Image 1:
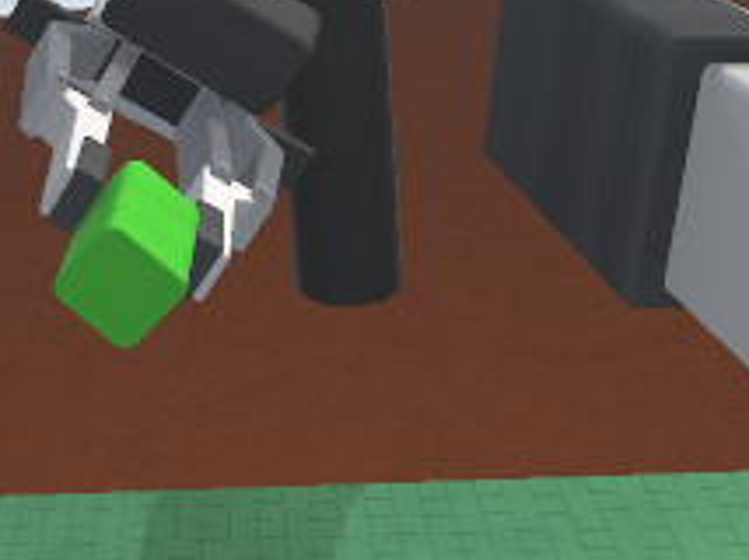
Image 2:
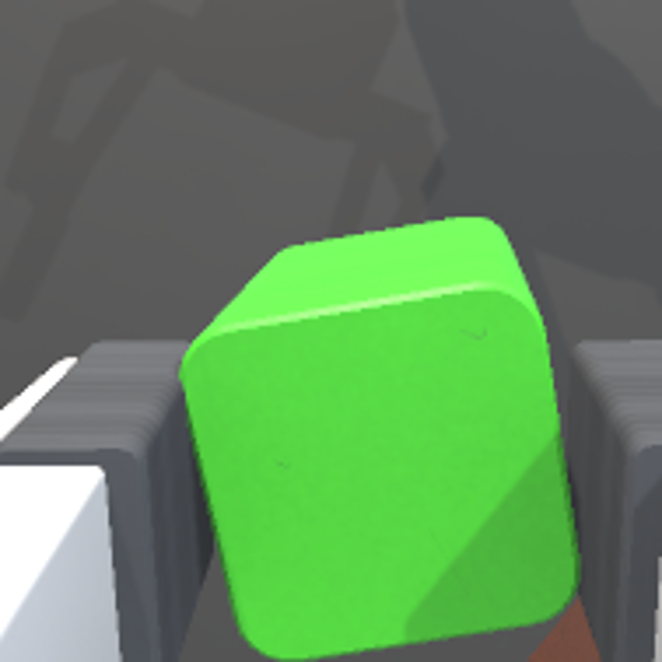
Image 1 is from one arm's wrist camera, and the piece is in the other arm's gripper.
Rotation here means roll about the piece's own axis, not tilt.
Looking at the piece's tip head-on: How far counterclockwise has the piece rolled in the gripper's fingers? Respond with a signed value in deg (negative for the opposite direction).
-10.1

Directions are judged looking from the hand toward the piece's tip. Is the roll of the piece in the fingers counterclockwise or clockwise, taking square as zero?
counterclockwise
